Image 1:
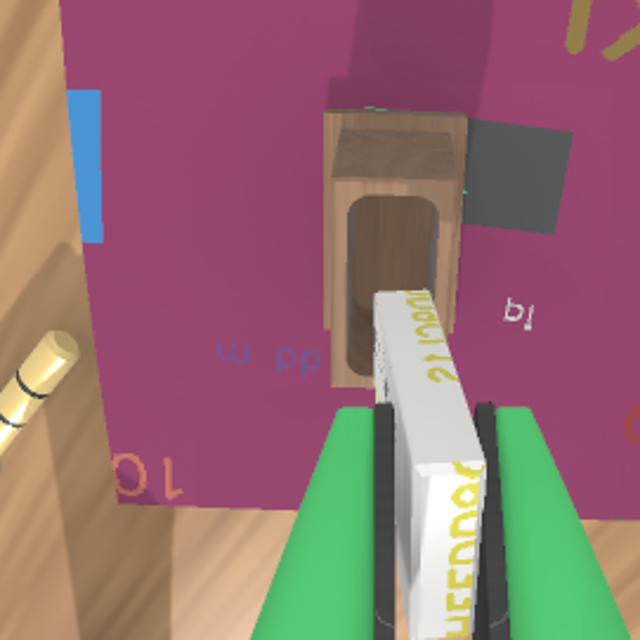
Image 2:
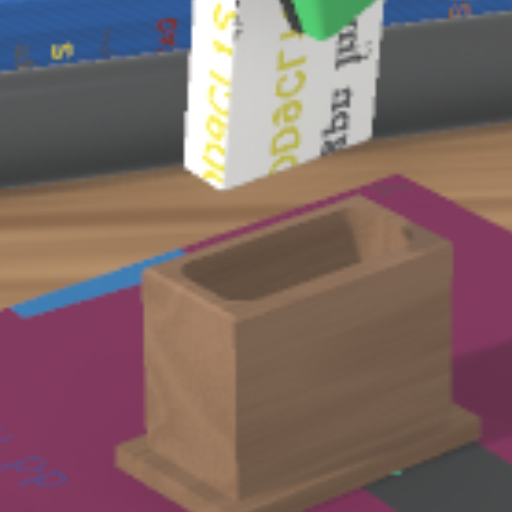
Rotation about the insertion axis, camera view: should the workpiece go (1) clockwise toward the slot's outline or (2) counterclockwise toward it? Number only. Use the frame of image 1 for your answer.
1
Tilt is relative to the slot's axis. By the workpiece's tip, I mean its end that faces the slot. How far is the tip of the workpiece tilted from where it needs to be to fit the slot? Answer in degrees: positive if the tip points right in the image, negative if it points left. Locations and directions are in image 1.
-7°
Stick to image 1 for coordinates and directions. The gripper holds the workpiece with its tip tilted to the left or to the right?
The tip is tilted to the left.
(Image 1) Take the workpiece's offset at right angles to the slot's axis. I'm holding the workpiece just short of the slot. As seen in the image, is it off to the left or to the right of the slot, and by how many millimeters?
To the right, 1 mm
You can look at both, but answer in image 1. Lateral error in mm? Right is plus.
1 mm
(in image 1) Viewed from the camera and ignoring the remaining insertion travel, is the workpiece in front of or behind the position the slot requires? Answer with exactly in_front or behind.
behind
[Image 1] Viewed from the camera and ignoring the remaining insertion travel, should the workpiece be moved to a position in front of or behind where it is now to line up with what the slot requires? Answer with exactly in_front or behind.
in_front
